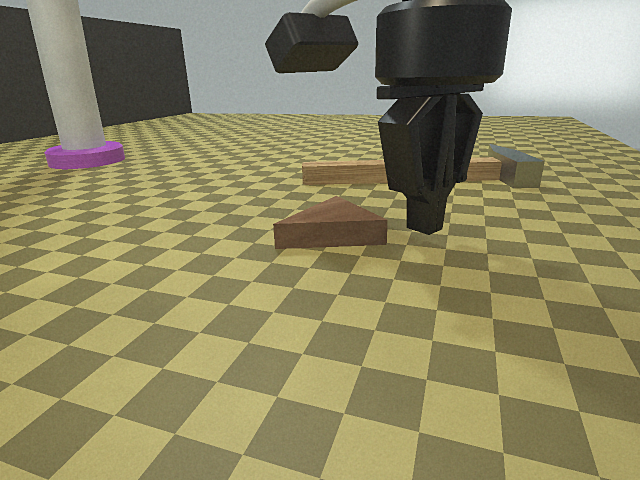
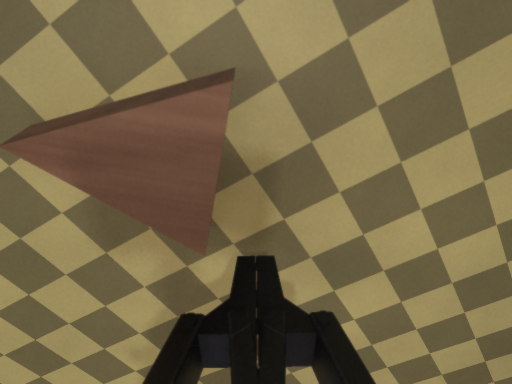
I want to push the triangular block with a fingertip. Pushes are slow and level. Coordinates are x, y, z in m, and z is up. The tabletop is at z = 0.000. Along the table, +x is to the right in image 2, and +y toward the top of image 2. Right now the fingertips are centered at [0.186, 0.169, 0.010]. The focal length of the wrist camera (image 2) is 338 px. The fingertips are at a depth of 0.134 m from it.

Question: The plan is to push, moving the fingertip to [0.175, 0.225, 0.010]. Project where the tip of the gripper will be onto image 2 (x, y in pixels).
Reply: [219, 140]

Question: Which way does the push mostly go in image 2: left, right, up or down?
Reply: up

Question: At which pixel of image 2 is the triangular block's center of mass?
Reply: [154, 158]

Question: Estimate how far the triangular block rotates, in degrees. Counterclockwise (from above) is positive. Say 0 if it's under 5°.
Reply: 12

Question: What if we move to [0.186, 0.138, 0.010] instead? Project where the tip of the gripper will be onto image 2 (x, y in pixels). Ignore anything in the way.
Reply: [256, 321]
